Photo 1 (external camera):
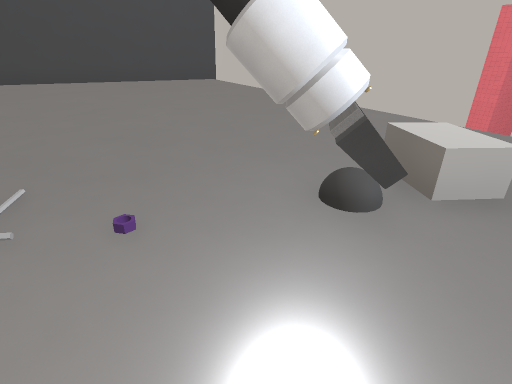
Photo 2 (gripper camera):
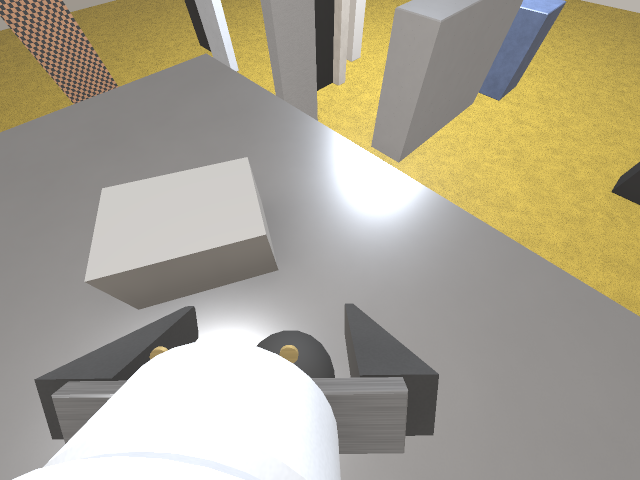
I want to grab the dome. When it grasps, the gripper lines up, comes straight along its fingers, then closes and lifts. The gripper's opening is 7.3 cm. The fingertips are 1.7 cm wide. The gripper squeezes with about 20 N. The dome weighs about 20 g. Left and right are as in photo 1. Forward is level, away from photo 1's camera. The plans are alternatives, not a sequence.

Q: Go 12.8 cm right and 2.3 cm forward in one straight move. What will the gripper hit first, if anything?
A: The block

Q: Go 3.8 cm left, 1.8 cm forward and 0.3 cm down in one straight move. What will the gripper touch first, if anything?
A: Nothing

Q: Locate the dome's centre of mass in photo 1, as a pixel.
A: (351, 187)

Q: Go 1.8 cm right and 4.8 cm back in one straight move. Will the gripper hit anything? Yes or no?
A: No

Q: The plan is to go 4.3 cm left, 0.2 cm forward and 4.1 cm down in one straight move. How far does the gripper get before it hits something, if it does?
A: About 3.6 cm

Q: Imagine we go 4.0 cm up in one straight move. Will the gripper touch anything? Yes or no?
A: No
